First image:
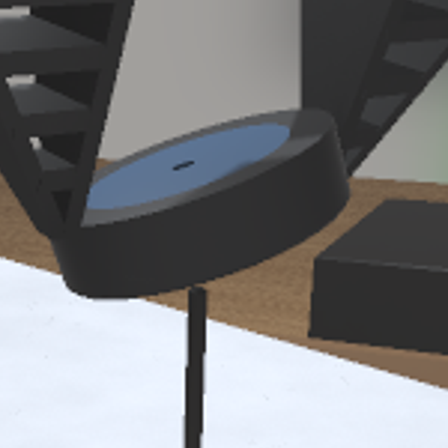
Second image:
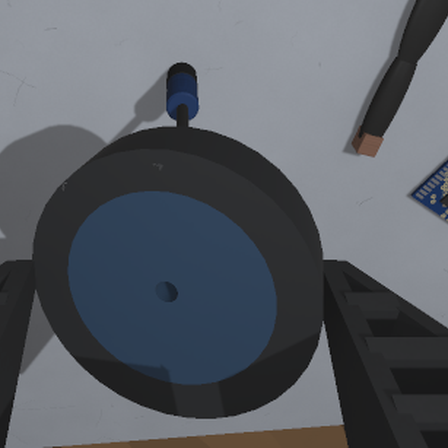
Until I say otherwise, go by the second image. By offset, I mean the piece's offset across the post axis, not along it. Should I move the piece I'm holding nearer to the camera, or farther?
I should move it nearer.
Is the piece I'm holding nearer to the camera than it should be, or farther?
It's farther than it should be.
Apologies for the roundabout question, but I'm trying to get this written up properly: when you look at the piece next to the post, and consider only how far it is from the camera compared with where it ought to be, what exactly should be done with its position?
Move it closer to the camera
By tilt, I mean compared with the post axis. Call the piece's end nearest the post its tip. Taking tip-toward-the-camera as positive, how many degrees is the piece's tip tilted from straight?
-10 degrees
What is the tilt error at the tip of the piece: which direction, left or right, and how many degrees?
Right, 15°
